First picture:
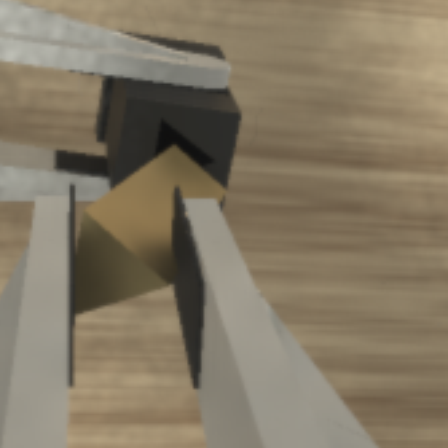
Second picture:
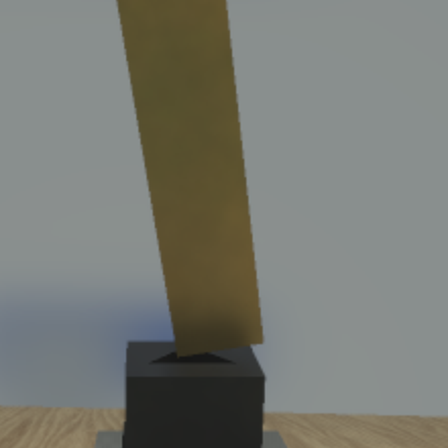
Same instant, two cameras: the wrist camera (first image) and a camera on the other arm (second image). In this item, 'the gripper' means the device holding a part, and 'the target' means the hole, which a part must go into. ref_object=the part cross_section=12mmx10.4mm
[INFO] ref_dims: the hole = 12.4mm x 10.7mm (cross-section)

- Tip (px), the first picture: (187, 182)
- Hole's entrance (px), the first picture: (175, 155)
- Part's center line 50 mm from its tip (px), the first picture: (147, 226)
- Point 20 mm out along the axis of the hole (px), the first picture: (185, 193)
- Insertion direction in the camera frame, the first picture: [-0.01, -0.35, 0.94]
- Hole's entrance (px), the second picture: (191, 357)
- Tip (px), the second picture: (218, 339)
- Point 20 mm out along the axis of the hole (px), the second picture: (193, 208)
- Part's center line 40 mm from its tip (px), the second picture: (175, 33)
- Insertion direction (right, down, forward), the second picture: [0.00, 0.94, 0.34]
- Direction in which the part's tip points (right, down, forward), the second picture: [0.17, 0.82, 0.54]
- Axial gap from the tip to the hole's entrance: 2 mm
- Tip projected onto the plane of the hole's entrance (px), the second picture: (218, 352)
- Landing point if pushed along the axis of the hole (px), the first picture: (186, 179)

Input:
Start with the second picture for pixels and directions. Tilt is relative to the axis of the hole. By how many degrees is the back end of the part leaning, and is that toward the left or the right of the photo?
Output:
9°, toward the left.

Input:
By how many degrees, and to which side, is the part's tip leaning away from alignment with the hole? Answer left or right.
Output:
9 degrees, right

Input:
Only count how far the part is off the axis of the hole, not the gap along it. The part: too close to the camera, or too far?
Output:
Too far

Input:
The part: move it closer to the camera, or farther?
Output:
Closer

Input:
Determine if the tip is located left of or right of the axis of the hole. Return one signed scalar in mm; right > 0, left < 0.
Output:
+4

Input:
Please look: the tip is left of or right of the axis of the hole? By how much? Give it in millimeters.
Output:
Right, 4 mm

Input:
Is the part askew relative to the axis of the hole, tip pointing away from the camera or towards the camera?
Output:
Away

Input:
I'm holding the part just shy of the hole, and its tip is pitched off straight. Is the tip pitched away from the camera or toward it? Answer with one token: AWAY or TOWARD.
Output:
AWAY

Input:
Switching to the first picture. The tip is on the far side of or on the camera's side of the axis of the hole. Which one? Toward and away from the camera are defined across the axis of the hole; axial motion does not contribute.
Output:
Far side

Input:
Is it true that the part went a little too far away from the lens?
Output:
Yes

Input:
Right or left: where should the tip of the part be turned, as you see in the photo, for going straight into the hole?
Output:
left

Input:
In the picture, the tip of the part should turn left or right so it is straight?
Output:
left
